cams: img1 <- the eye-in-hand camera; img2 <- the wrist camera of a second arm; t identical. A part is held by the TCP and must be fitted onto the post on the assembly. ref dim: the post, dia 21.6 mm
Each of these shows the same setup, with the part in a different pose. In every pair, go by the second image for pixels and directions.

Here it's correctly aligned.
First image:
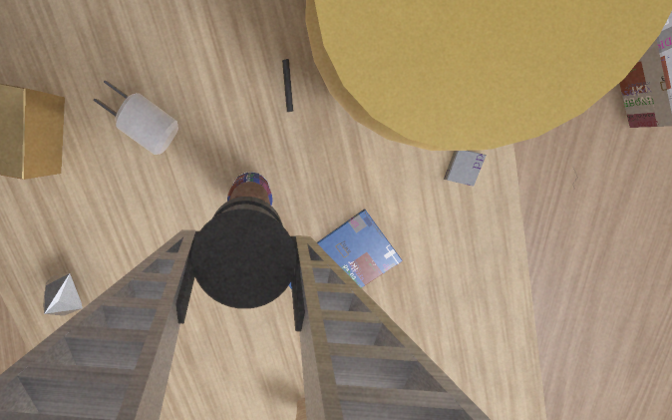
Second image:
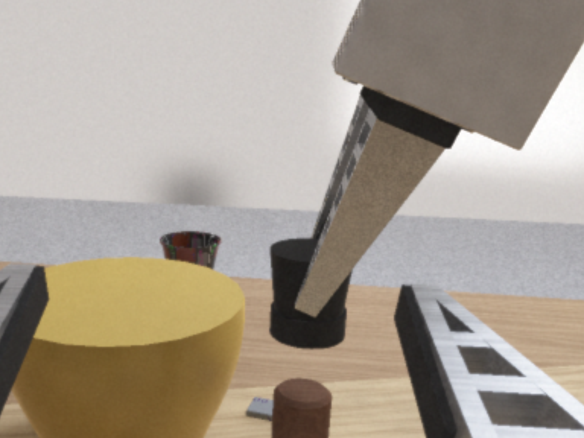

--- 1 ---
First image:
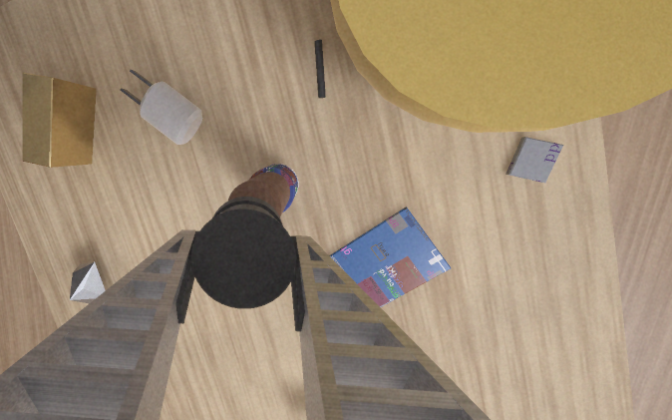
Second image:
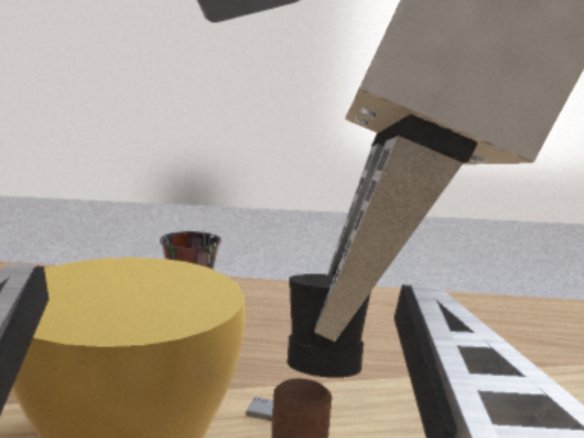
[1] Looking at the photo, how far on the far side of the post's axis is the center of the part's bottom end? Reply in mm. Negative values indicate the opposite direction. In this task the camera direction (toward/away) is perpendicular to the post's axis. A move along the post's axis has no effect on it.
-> -0.2

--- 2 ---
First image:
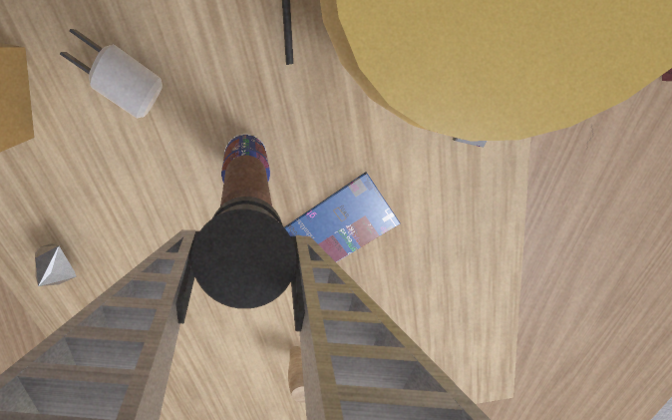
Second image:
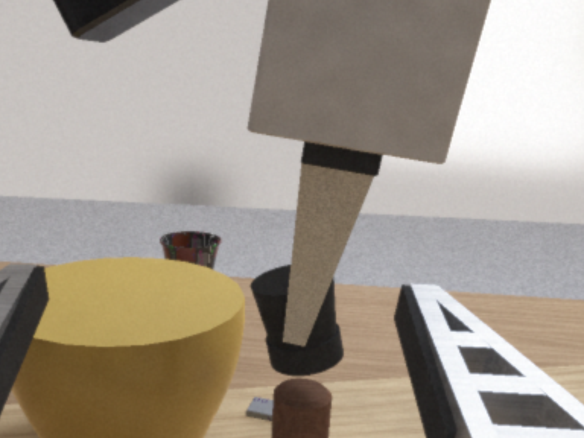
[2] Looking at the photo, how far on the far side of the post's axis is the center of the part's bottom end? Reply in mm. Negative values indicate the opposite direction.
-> 0.0
